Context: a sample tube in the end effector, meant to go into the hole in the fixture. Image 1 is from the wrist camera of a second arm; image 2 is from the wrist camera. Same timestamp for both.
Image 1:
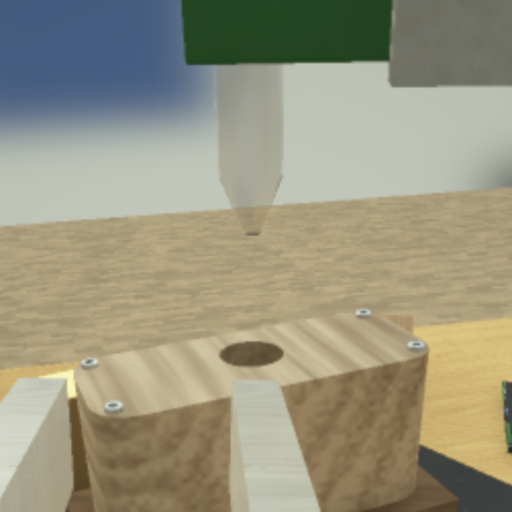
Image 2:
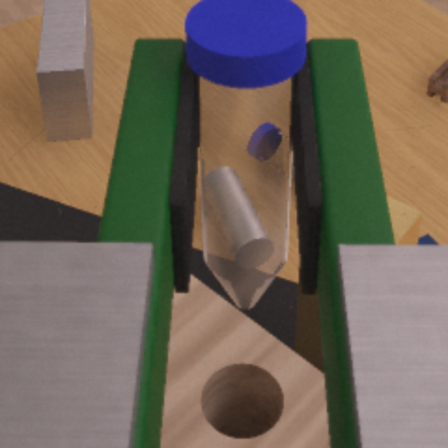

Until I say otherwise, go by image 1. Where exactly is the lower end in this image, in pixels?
[252, 234]
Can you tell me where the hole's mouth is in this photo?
[251, 353]
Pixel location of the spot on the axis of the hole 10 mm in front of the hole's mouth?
[250, 320]
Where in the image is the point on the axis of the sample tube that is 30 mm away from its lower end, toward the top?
[249, 110]
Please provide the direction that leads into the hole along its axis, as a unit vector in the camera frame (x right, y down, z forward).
[0.04, 0.87, 0.49]
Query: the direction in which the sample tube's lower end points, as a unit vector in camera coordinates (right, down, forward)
[0.04, 0.87, 0.49]
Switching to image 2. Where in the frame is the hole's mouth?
[242, 399]
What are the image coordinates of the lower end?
[245, 300]
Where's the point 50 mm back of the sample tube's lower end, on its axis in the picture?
[245, 103]
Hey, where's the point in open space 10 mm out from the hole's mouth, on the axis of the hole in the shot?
[242, 371]
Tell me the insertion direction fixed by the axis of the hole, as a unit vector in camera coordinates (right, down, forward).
[0.01, 0.84, 0.55]
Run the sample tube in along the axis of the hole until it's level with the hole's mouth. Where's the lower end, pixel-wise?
[244, 403]
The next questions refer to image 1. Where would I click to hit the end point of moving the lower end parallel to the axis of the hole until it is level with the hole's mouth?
[255, 353]
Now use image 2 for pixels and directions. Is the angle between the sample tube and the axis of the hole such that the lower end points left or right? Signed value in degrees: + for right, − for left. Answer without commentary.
0
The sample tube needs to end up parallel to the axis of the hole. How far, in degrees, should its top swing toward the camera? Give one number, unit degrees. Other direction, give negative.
0
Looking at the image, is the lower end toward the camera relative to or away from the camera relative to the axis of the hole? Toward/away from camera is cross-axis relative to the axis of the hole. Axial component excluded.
Toward
